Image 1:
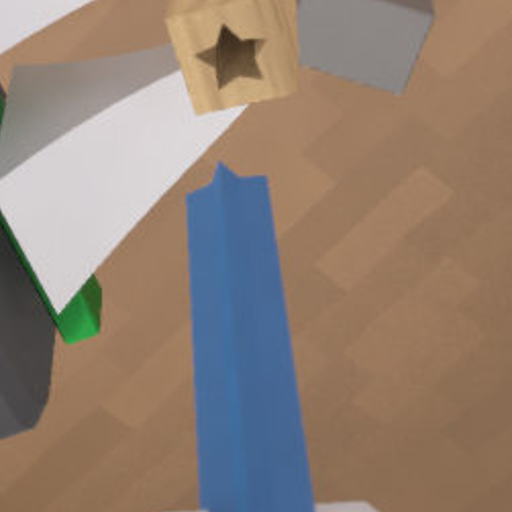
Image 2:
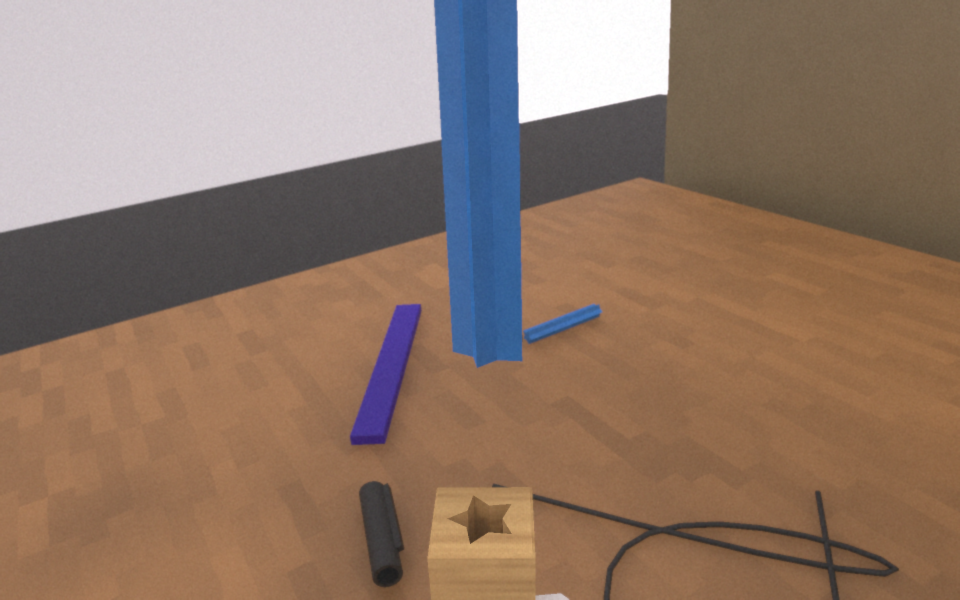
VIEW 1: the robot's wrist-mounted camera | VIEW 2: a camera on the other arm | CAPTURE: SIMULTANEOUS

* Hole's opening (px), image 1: (233, 57)
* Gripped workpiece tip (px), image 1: (229, 196)
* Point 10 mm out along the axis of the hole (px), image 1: (231, 97)
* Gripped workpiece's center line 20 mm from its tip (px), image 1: (240, 311)
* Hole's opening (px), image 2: (482, 518)
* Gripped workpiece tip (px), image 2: (491, 351)
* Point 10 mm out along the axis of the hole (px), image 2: (480, 462)
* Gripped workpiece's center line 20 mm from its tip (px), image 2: (486, 193)
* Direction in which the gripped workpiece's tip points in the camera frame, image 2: [0.03, 0.93, 0.36]
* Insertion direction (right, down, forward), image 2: [0.04, 0.90, 0.43]
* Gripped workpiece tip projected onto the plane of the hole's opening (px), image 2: (496, 520)
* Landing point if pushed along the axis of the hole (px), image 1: (234, 71)
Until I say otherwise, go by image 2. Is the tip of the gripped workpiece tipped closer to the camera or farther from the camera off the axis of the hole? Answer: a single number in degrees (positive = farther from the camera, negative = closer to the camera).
-4.5
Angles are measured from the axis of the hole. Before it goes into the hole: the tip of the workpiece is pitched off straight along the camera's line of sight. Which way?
Toward the lens
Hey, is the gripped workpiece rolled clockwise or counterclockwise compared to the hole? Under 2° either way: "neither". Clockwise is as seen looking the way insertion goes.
neither
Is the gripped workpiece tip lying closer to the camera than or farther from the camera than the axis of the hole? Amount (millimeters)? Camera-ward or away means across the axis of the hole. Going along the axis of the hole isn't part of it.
0.5 mm closer
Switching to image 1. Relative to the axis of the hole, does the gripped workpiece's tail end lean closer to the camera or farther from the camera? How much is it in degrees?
1.4° closer
